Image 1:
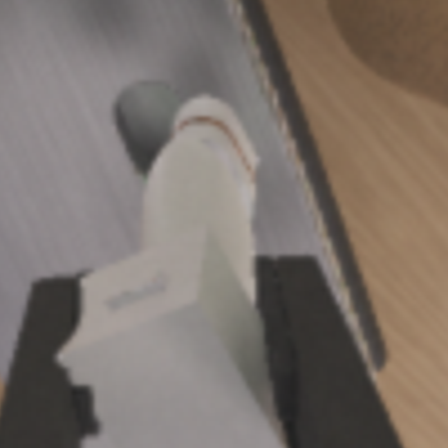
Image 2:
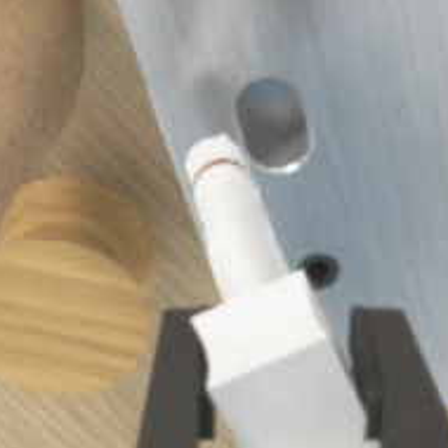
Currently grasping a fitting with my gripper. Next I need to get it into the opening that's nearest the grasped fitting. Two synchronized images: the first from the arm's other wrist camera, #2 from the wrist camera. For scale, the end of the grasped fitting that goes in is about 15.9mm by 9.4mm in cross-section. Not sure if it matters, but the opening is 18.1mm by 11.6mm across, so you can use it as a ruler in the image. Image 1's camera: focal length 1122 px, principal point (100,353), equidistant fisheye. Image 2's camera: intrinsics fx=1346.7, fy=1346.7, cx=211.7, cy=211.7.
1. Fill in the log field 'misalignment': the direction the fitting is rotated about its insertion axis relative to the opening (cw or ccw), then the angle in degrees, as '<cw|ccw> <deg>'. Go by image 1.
ccw 6.6

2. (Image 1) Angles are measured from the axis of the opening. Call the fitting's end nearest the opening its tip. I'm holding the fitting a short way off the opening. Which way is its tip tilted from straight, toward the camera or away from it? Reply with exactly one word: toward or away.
toward

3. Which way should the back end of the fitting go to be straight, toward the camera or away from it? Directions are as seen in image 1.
Toward the camera, by 2.0°.

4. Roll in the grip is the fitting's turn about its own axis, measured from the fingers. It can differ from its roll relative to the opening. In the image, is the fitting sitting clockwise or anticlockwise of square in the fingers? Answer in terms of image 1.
anticlockwise

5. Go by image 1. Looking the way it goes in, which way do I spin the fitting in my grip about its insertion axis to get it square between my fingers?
Clockwise

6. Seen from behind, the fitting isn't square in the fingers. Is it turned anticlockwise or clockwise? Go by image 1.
anticlockwise

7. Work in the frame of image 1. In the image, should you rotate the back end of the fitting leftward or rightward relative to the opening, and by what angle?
Rightward, 6.6°

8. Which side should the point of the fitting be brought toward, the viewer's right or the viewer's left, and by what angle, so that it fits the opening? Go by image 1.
The viewer's left, 6.6°

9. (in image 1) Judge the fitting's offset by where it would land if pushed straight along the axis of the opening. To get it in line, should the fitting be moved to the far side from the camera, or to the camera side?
To the far side from the camera, 2.8 mm.

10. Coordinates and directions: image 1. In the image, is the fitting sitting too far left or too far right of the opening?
Right

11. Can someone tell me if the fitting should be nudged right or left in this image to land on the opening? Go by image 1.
It should be nudged left.
